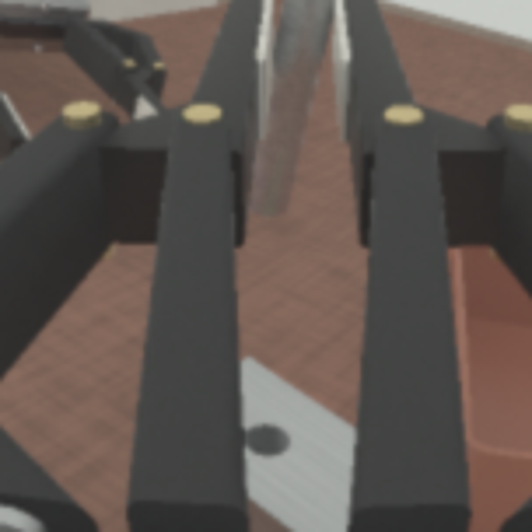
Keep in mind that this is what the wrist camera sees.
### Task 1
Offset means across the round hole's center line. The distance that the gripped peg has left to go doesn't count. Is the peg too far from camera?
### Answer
No

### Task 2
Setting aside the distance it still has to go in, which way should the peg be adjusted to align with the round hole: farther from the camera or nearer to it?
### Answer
Farther

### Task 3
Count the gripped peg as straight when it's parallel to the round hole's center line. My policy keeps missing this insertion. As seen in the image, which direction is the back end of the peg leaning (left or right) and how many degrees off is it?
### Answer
Right, 6 degrees

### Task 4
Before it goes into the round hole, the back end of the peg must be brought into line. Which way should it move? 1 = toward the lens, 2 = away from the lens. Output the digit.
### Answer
2

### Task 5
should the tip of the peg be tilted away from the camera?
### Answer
no
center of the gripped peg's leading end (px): (264, 205)
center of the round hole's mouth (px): (266, 440)
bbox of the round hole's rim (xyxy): [243, 424, 290, 456]
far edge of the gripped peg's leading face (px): (265, 195)
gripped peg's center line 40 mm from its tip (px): (304, 29)
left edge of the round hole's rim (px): (243, 437)
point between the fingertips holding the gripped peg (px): (303, 23)
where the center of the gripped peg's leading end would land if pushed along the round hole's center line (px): (239, 444)
